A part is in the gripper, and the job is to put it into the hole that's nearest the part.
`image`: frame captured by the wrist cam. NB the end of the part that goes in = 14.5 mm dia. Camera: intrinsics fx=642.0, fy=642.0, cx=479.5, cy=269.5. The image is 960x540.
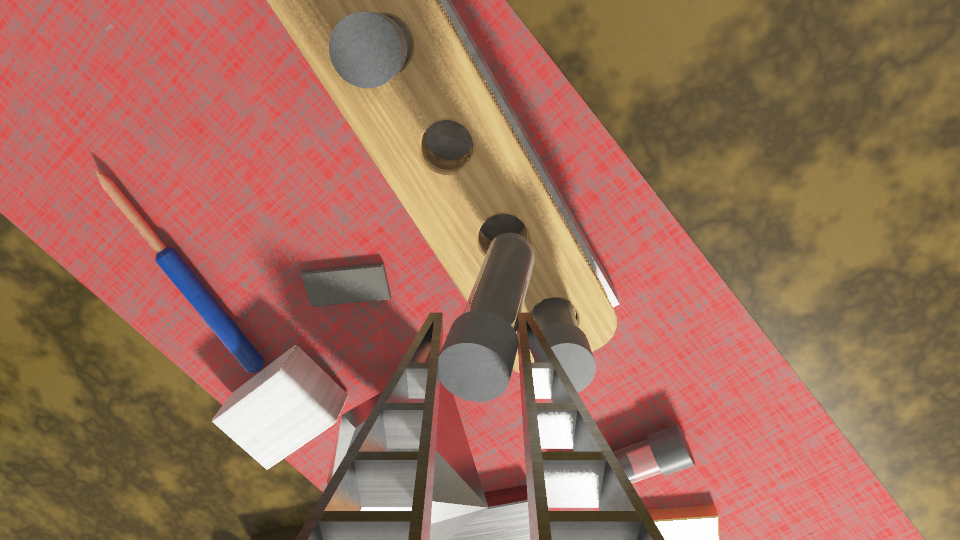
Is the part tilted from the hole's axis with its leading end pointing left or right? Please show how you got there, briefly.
Leading end at (512, 252)
50 mm back along its center line: (479, 353)
If it were straight, that would be at (522, 325)
The difference has a component of 46.8 px left
At about 4.22 px/mm, that's 46.8 / 4.22 = 11.1 mm
Its tail end leans asin(11.1 / 50) = 13° that way, so its leading end points right
Final answer: Right
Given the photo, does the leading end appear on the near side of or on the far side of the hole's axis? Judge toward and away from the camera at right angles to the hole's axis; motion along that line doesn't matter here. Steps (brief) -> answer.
Leading end at (512, 252), hole at (503, 238)
Gap along the axis ≈ 10.0 mm
Pushed straight in, it lands at (511, 241)
Its miss has a component of 3.9 px to the far side
Scale that way ≈ 2.96 px/mm
Offset = 3.9 / 2.96 = 1.3 mm
Final answer: Far side
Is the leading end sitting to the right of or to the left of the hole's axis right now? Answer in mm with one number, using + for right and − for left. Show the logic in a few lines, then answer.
Leading end at (512, 252), hole at (503, 238)
Gap along the axis ≈ 10.0 mm
Pushed straight in, it lands at (511, 241)
Its miss has a component of 7.3 px right
Scale that way ≈ 3.13 px/mm
Offset = 7.3 / 3.13 = 2.3 mm
Final answer: 2.3
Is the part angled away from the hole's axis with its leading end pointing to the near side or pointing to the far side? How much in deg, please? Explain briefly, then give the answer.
Leading end at (512, 252)
50 mm back along its center line: (479, 353)
If it were straight, that would be at (522, 325)
The difference has a component of 25.4 px to the far side
At about 3.76 px/mm, that's 25.4 / 3.76 = 6.8 mm
Its tail end leans asin(6.8 / 50) = 8° that way, so its leading end points to the near side
Final answer: Near side, 8 degrees
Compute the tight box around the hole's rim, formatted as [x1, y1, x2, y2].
[478, 214, 528, 261]
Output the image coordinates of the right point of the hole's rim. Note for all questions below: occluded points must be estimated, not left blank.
(528, 235)
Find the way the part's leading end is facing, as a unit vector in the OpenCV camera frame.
[0.20, -0.51, 0.84]
